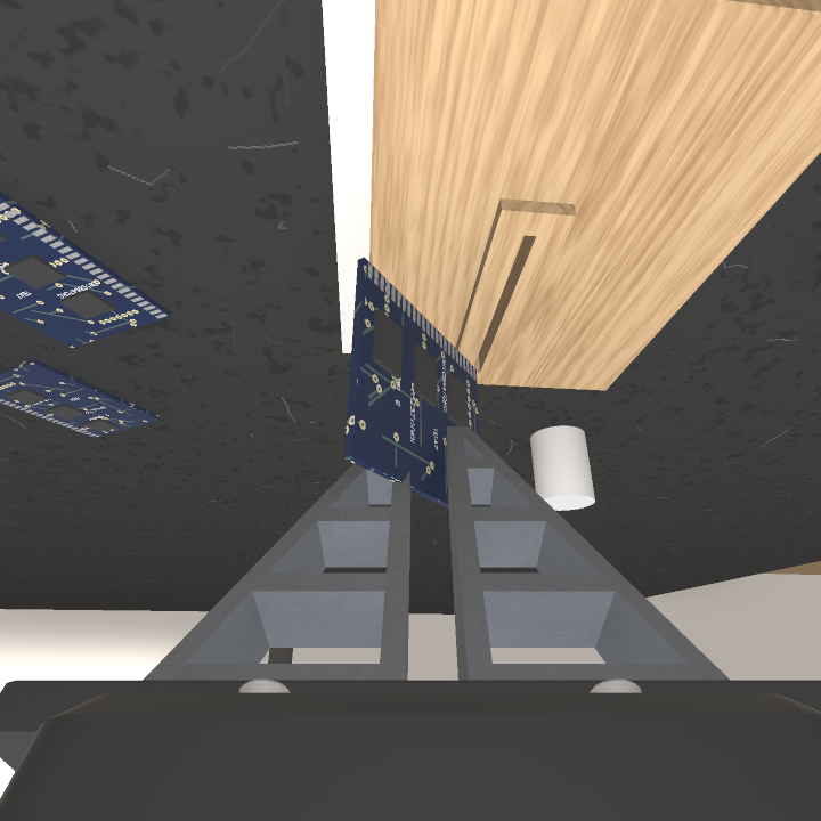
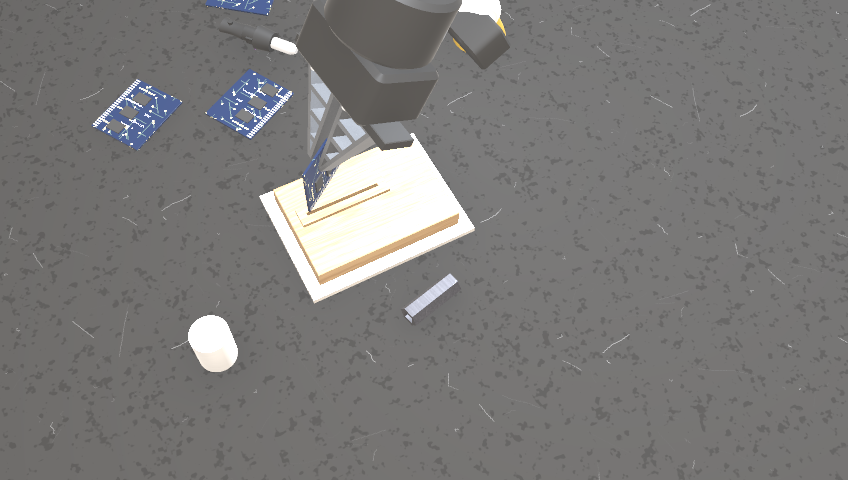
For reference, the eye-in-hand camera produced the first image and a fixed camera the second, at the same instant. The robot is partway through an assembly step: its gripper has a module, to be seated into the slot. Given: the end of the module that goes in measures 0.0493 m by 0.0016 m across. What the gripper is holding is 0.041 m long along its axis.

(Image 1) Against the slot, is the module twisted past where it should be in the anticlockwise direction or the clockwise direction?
anticlockwise
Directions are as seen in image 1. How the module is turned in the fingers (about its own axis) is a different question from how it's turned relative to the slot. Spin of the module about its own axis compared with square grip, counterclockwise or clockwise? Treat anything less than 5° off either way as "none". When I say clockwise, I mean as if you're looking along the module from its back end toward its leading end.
counterclockwise
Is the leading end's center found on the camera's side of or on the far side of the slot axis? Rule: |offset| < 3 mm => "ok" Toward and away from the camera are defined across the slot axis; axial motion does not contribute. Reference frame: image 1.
ok
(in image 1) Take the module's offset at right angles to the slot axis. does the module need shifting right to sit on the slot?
yes
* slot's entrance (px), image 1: [497, 317]
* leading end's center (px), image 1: [426, 322]
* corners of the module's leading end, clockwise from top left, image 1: [359, 260], [366, 257], [475, 367], [470, 369]
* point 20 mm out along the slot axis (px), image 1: [504, 396]
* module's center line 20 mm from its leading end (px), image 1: [427, 401]
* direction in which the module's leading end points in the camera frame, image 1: [0.00, -0.90, 0.44]
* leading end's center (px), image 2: [327, 182]
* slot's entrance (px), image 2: [342, 199]
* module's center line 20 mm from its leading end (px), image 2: [325, 165]
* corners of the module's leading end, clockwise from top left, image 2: [344, 155], [346, 155], [310, 211], [308, 210]
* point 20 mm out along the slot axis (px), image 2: [340, 181]
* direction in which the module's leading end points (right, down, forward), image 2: [-0.02, 0.50, 0.86]
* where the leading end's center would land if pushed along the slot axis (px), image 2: [327, 182]
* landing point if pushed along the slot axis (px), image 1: [426, 321]
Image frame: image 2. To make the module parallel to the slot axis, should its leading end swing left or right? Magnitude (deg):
0°
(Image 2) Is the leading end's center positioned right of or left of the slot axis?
left
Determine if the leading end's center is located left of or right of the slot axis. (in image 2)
left
